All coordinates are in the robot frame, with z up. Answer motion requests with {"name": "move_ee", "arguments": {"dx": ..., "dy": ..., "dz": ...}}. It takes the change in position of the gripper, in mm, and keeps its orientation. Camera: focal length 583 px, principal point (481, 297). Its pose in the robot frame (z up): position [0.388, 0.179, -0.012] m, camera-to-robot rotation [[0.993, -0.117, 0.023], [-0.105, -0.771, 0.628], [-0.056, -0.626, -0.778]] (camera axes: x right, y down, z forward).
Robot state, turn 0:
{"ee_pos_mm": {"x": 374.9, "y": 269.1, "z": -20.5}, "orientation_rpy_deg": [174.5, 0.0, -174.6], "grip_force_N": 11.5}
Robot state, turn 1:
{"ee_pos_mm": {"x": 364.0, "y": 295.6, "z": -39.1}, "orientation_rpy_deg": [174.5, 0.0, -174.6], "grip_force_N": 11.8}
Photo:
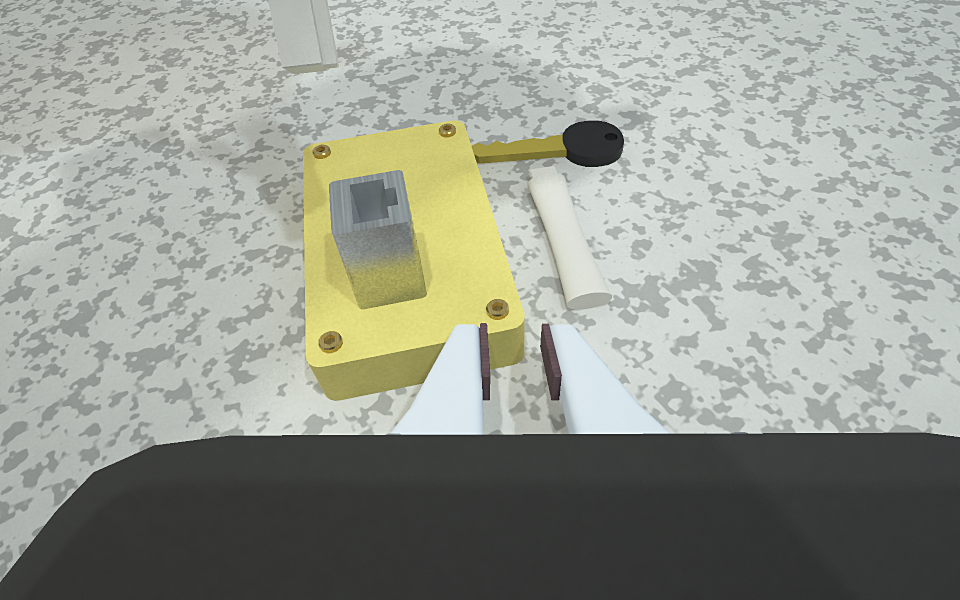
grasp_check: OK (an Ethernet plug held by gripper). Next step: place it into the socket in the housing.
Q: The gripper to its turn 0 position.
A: {"name": "move_ee", "arguments": {"dx": 10.9, "dy": -26.5, "dz": 18.6}}
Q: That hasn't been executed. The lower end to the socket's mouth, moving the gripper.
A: {"name": "move_ee", "arguments": {"dx": 6.0, "dy": -8.2, "dz": -24.6}}
